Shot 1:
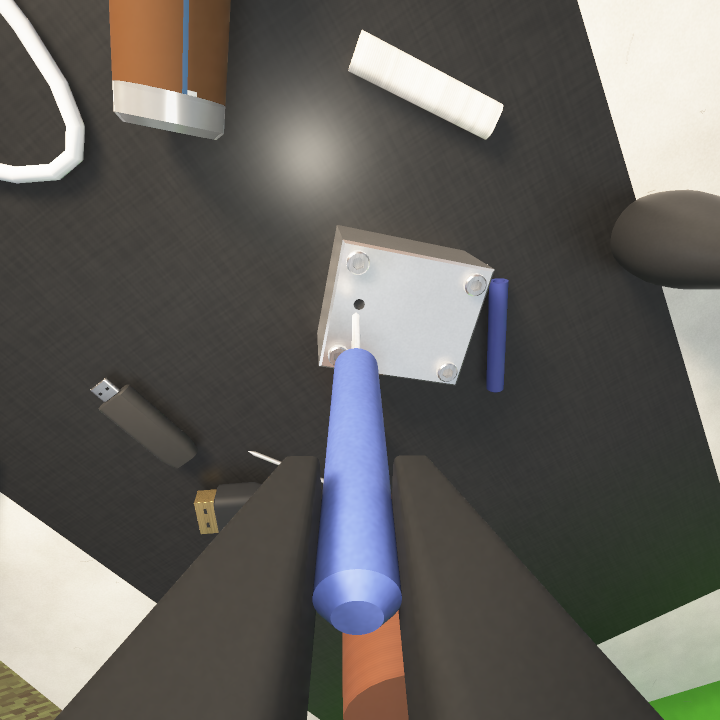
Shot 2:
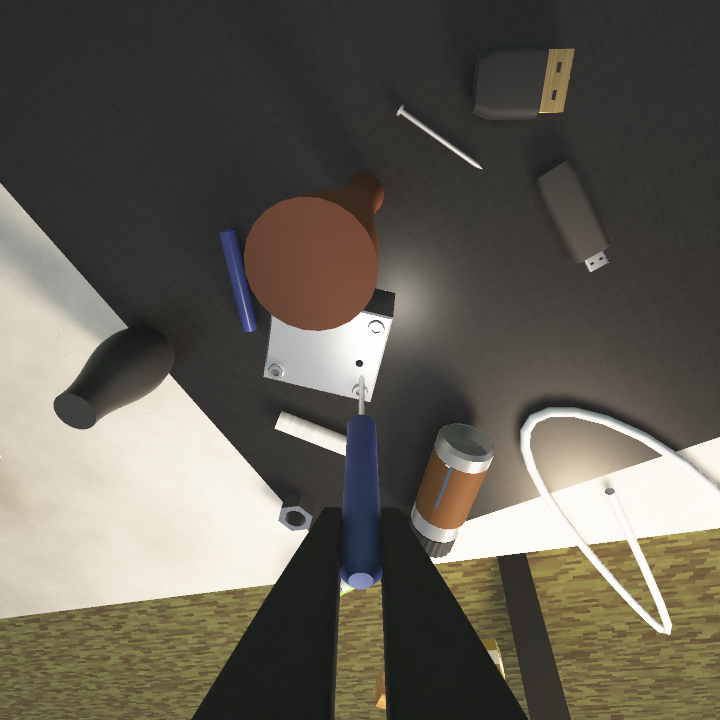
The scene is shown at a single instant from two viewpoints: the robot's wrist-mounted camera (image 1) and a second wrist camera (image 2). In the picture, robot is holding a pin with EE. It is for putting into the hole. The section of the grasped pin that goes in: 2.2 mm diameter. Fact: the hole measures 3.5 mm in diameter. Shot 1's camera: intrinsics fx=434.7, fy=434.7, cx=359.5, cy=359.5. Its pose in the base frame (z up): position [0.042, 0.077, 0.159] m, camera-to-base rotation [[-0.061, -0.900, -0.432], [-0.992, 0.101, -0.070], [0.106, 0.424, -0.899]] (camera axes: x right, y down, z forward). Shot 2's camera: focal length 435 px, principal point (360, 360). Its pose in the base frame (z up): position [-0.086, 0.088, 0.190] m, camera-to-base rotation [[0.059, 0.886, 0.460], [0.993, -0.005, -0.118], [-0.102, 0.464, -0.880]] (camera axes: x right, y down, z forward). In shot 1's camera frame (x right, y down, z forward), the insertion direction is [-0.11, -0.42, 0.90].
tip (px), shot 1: (355, 313)
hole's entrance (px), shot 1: (359, 304)
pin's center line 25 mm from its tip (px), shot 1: (356, 348)
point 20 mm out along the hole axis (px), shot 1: (367, 327)
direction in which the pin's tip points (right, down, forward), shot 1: [-0.01, -0.44, 0.90]
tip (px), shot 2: (361, 374)
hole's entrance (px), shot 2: (359, 363)
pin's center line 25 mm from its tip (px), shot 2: (361, 409)
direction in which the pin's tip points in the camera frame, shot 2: [0.01, -0.46, 0.89]
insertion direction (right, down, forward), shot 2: [0.10, -0.46, 0.88]
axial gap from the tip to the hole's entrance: 8.8 mm
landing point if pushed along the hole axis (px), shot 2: (363, 364)
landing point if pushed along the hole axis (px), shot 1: (353, 303)
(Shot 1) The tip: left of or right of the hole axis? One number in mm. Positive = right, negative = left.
-1.7
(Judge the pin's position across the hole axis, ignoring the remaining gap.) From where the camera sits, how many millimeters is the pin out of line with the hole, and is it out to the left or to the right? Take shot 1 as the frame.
1.7 mm, to the left
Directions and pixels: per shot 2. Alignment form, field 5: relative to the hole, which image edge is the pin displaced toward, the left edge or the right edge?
Right edge
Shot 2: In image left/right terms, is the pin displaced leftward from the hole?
No
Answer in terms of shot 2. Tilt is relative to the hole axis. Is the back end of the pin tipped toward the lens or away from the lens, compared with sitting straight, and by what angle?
Toward the lens, 2°
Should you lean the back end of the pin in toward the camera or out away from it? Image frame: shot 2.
away
